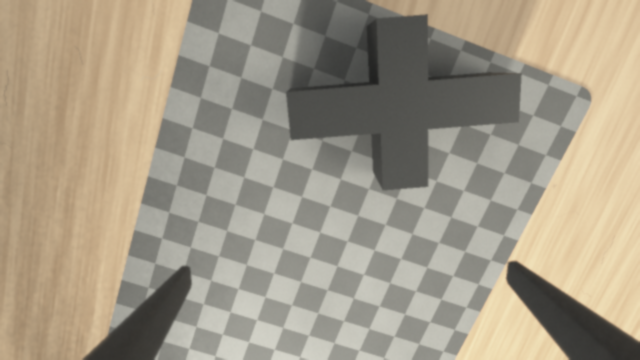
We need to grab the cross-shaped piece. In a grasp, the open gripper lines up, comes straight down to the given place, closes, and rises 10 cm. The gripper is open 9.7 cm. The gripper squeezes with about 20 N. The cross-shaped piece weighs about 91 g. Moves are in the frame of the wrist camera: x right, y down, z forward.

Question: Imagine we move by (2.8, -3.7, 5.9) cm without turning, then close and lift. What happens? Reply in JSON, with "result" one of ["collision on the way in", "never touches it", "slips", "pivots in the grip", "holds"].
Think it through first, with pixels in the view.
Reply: Open fingertips: (294, 163) and (507, 160)
Their height above the table: 2.8 cm
Way in: clear.
The fingers overlap it by 0.5 cm from their tips.
Width at the pads: 2.0 cm
Once gripped, the pads press on it head-on.
Weight: about 91 g
Center of mass: (396, 104), 2.5 cm horizontally from the middle of where it's gripped
The pads can hold that.
Answer: {"result": "holds"}

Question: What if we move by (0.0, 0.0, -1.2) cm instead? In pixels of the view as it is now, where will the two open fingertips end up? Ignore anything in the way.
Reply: (177, 286) and (526, 280)
